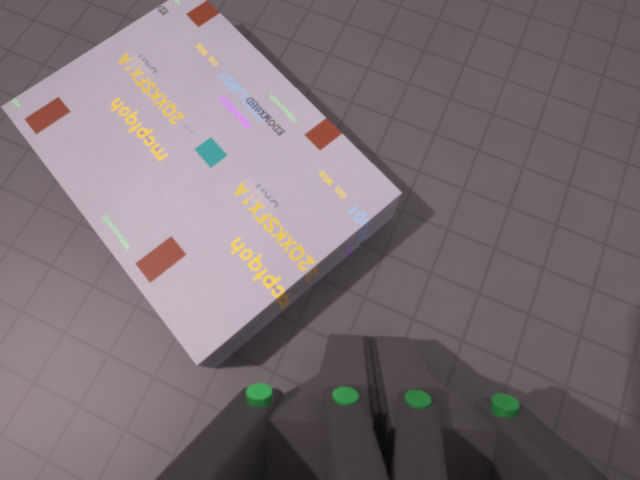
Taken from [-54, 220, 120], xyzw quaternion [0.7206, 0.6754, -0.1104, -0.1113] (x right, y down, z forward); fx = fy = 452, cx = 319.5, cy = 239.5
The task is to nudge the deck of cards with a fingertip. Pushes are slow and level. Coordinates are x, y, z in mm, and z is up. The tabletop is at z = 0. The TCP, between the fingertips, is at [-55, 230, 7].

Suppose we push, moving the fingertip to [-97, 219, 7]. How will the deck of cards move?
It slides, and turns counterclockwise by about 10° (seen from above).
